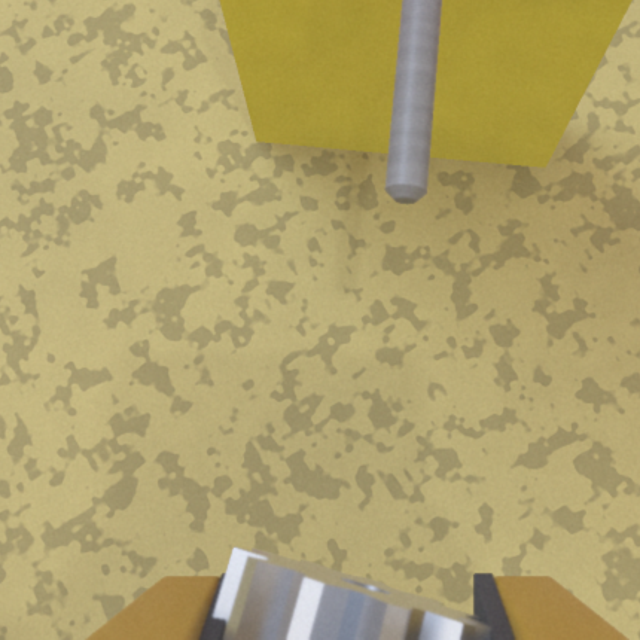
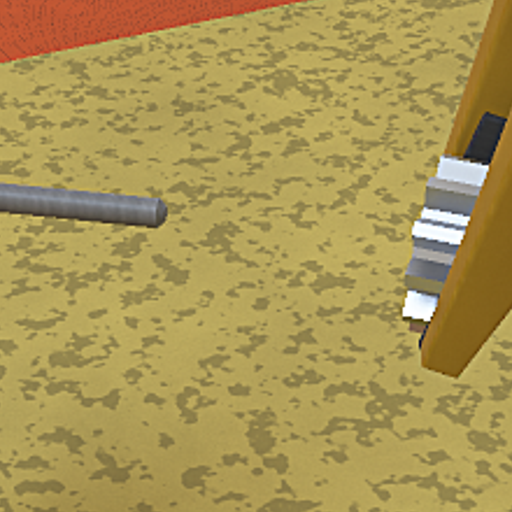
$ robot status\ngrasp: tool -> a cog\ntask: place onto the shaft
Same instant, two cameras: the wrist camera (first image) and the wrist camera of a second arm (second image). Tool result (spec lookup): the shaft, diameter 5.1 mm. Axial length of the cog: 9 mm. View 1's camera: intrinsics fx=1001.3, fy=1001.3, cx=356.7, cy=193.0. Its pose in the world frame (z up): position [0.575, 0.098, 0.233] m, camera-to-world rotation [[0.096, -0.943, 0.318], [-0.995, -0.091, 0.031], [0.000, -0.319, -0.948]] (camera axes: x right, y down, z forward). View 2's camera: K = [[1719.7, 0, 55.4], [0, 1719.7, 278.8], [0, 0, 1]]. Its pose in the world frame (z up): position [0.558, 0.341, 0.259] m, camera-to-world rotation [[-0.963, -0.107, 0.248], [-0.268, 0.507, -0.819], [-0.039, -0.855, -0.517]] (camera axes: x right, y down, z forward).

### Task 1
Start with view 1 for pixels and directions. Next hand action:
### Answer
Tilt the cog's tail end 10° right, pivoting on its leading end. Move the cog 0.7 mm right. Then slide it straight on.
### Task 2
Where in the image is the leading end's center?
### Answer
(365, 586)
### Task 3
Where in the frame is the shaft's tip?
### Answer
(405, 200)
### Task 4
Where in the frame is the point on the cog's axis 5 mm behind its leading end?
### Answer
(352, 635)
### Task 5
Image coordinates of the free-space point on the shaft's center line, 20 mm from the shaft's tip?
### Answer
(390, 368)
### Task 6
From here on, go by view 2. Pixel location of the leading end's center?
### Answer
(428, 242)
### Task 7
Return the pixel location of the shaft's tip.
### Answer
(165, 214)
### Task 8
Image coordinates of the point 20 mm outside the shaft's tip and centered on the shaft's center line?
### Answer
(285, 226)
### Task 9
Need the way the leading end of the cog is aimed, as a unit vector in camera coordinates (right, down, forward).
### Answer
[-0.90, -0.21, 0.38]
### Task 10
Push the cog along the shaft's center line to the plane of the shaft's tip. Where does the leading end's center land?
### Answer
(164, 216)
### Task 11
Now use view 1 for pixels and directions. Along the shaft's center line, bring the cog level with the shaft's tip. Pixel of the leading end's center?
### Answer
(399, 200)
